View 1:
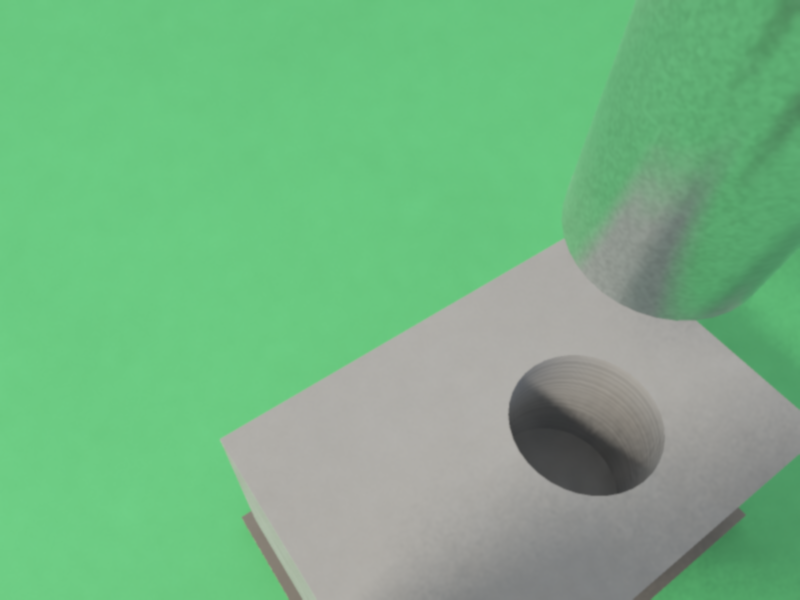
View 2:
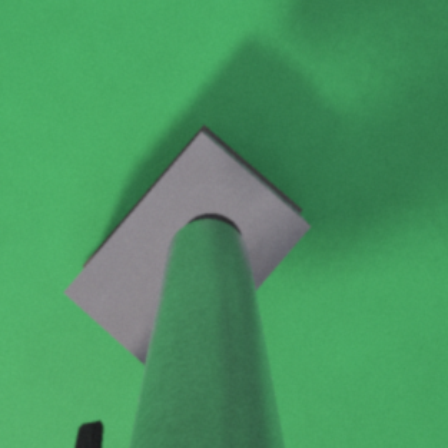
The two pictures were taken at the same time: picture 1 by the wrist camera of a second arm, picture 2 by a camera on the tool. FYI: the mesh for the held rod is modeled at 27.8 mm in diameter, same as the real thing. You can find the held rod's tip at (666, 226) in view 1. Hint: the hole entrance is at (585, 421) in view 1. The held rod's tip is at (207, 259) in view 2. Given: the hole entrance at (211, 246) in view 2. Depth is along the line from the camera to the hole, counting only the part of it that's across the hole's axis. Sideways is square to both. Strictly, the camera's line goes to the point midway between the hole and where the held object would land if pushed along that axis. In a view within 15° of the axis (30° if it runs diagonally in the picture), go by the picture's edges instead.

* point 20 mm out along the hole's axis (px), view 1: (615, 363)
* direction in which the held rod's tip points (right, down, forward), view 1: [0.00, 0.44, 0.90]
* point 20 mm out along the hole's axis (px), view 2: (210, 258)
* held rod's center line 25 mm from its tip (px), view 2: (207, 296)
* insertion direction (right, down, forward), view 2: [0.03, 0.04, 1.00]
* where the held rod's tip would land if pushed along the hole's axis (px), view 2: (210, 231)
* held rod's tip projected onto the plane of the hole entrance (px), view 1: (587, 391)

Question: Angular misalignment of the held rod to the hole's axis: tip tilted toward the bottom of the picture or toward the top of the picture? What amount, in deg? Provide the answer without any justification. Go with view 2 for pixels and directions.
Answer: 10° up

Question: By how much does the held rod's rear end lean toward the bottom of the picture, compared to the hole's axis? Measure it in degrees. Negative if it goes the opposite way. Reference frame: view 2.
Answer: +10

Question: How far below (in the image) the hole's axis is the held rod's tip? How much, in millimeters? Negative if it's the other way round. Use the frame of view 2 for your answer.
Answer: -6.2

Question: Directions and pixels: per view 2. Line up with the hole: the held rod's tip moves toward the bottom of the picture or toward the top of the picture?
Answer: down

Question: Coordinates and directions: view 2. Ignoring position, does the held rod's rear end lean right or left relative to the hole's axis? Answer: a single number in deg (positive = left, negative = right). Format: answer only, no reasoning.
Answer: -1
